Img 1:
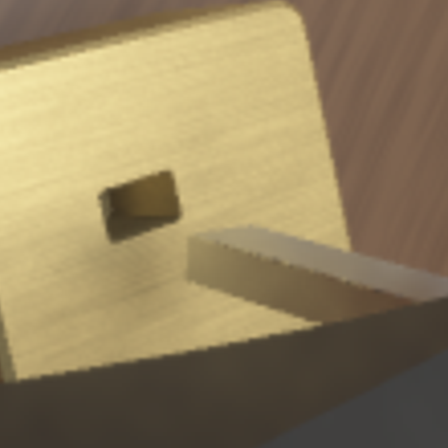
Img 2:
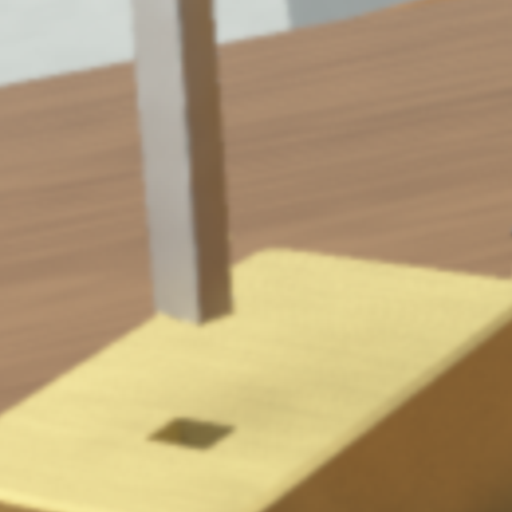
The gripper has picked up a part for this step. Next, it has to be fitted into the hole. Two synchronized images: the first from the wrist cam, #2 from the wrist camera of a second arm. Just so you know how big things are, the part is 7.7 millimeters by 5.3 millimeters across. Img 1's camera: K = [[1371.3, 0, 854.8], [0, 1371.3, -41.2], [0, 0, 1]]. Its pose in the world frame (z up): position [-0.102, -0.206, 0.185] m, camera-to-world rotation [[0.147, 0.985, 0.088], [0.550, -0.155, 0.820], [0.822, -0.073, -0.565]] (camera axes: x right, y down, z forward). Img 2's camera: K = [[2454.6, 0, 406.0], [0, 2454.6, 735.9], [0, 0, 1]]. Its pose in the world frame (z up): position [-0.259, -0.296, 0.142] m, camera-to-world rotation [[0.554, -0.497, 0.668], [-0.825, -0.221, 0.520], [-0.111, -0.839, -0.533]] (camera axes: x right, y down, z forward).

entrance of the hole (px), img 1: (141, 205)
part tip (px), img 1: (218, 252)
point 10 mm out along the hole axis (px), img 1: (189, 208)
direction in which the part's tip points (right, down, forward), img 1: [-0.82, -0.05, 0.56]
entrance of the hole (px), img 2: (191, 433)
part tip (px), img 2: (194, 315)
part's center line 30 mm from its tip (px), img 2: (175, 39)
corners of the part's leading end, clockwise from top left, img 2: (154, 314), (189, 303), (235, 316), (200, 328)
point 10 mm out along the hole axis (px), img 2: (177, 350)
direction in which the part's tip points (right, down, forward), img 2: [0.03, 0.89, 0.46]
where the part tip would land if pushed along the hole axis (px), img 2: (211, 411)
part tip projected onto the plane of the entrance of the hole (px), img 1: (162, 247)
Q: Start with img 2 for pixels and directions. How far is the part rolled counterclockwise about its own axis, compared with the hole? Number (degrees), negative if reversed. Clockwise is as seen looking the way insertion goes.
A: -11
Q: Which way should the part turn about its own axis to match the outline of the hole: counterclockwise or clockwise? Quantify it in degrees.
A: counterclockwise, 11 degrees
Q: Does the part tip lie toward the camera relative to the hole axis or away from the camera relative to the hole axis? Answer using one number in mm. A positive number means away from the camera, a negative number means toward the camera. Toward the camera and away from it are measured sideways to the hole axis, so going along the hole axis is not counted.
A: 5.0
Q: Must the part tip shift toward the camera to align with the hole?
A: yes
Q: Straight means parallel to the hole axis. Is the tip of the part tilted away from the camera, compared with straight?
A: No
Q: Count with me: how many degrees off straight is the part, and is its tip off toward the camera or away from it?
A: 4 degrees, toward the camera.
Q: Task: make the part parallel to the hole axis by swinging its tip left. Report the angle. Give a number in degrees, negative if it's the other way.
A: -5
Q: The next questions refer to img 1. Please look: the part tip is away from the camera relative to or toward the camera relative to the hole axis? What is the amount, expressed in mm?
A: away, 3.3 mm
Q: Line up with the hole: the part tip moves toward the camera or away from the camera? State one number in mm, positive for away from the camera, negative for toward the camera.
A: -3.3
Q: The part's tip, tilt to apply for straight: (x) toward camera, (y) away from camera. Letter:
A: y
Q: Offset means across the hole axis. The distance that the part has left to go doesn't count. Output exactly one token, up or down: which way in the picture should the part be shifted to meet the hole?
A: up
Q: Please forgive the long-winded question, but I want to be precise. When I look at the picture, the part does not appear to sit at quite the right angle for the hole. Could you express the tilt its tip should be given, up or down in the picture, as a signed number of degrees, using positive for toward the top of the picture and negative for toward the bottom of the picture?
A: -7°
